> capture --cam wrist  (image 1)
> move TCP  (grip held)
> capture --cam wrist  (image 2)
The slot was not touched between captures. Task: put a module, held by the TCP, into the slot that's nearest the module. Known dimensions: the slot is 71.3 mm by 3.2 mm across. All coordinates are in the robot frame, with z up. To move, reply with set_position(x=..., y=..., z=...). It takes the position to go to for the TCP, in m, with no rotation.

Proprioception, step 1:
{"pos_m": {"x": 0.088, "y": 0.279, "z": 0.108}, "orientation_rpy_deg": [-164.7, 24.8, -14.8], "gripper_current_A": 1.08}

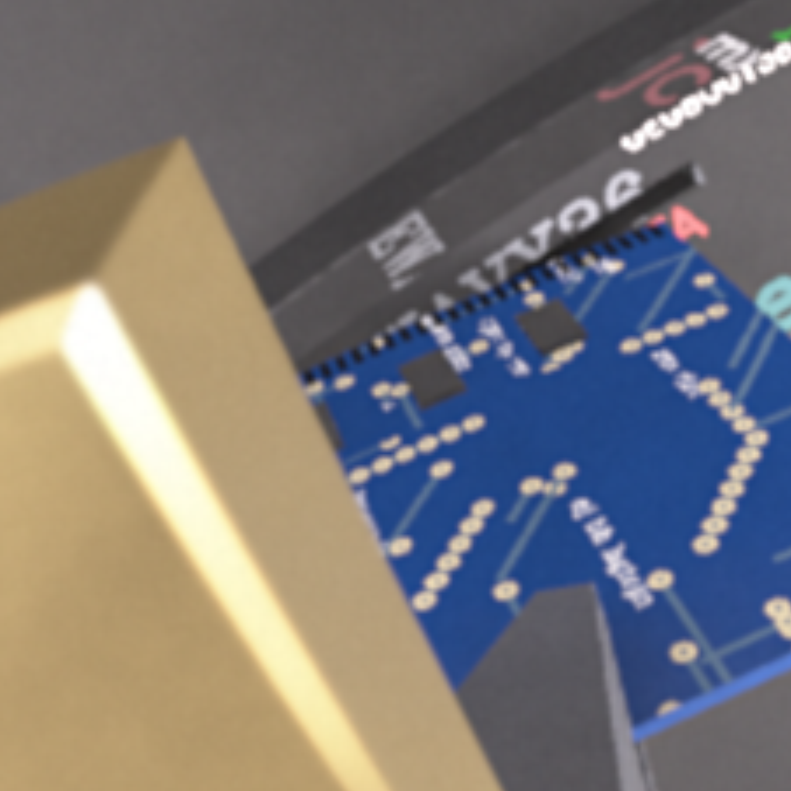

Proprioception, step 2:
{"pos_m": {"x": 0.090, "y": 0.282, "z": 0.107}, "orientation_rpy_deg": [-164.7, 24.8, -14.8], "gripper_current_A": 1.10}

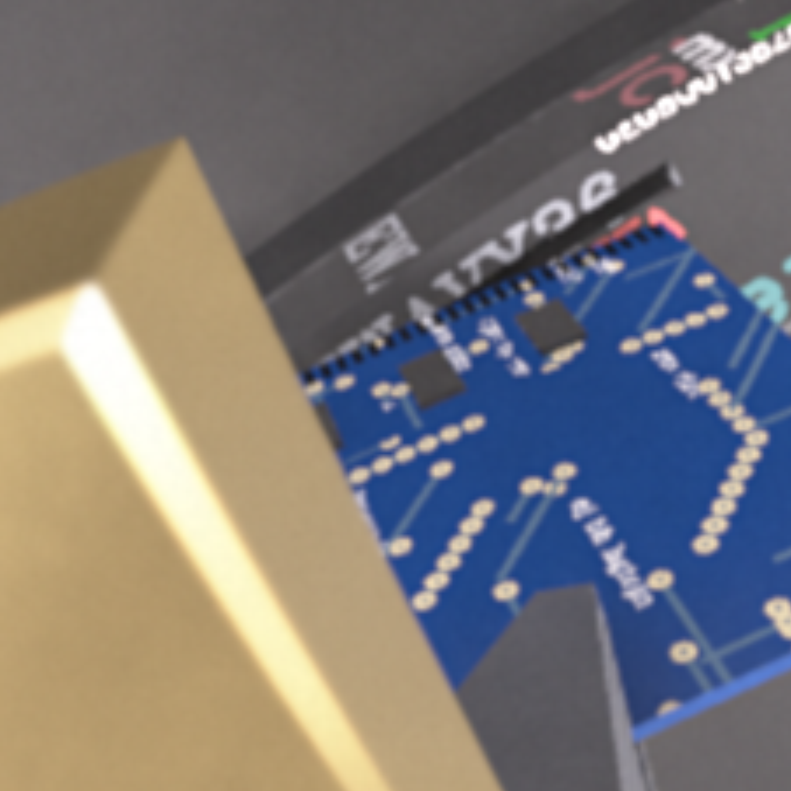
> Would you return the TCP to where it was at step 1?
set_position(x=0.088, y=0.279, z=0.108)
